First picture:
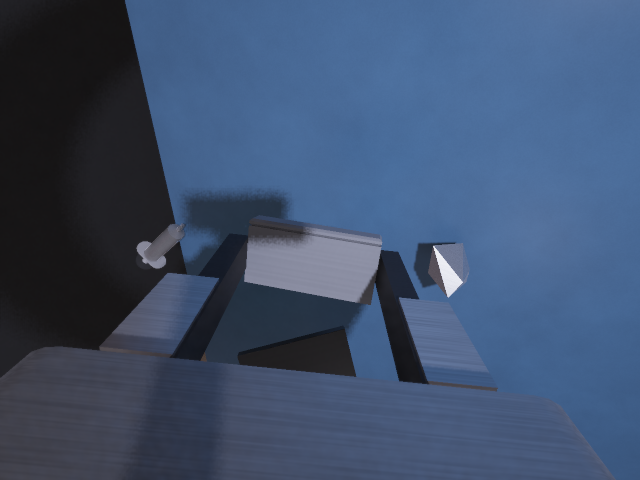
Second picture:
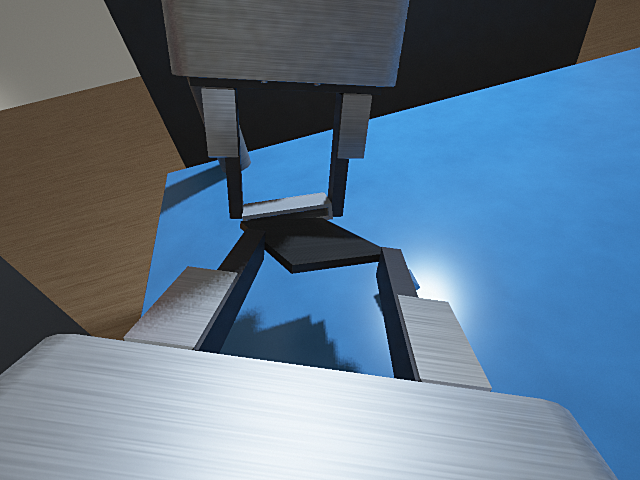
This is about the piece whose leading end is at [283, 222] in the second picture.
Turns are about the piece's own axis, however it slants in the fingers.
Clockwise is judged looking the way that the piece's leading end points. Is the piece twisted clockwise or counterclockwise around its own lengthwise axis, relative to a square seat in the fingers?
counterclockwise
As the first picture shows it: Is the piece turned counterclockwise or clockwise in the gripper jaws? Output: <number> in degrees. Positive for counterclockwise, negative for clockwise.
-2
